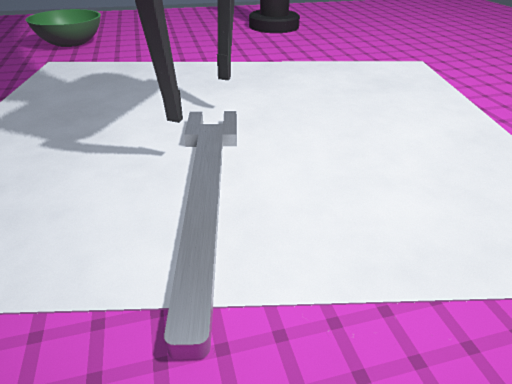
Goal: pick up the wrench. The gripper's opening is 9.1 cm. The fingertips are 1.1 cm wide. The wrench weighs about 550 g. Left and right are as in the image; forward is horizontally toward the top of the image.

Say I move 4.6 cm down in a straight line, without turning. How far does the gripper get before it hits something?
About 3.5 cm
